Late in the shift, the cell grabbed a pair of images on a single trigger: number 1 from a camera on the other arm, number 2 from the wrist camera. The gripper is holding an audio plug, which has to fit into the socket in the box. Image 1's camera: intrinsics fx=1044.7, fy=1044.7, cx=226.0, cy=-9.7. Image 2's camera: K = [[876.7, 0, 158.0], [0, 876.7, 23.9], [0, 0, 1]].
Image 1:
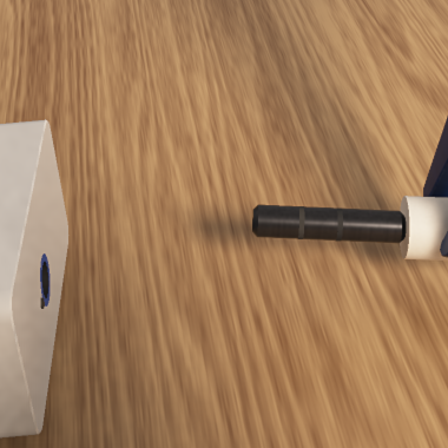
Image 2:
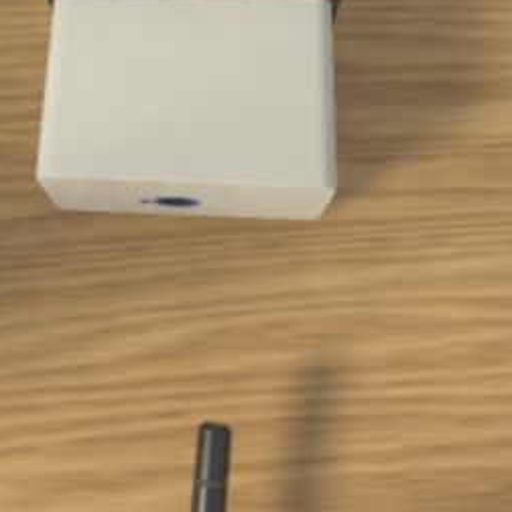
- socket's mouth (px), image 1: [45, 279]
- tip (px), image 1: [252, 220]
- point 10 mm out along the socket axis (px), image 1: [97, 275]
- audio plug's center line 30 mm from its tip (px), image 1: [404, 227]
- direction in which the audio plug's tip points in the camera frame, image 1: [-1.00, -0.04, 0.00]
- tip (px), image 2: [215, 423]
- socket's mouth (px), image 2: [176, 201]
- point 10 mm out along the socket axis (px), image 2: [174, 251]
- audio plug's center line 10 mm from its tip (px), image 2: [210, 483]
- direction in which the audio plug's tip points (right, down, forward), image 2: [0.11, -0.95, 0.28]
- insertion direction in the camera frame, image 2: [0.05, -0.92, 0.39]
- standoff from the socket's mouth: 0.041 m
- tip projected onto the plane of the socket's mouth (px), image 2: [220, 201]
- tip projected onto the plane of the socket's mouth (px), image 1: [48, 239]
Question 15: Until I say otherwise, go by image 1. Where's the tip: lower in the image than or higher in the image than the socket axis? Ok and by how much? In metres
higher, 0.008 m
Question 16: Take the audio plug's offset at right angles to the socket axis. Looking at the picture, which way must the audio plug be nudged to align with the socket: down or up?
Down
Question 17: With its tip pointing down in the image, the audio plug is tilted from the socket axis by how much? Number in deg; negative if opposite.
-8
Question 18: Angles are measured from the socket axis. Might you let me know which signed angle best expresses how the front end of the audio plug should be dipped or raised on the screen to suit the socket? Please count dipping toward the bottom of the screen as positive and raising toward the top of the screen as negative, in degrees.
+8°
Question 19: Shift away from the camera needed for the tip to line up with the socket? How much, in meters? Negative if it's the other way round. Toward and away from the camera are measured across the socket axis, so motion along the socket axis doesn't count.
-0.005
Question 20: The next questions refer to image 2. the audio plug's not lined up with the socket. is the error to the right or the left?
to the right
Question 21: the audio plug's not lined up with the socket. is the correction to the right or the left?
to the left
